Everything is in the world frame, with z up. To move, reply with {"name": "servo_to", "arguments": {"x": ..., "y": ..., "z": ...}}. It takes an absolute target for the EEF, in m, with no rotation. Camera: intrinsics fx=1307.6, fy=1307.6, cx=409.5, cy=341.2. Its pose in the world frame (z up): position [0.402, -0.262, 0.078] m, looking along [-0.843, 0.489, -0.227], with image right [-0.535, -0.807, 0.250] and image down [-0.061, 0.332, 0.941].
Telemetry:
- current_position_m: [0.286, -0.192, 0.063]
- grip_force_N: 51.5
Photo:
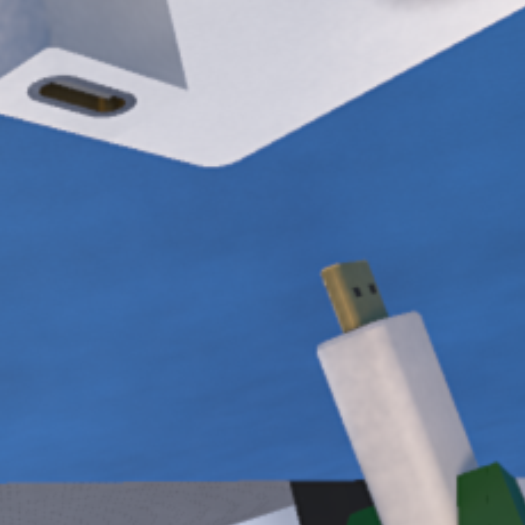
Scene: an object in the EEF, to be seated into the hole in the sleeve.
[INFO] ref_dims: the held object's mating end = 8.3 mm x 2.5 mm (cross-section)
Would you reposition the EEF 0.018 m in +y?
{"name": "servo_to", "arguments": {"x": 0.286, "y": -0.174, "z": 0.063}}
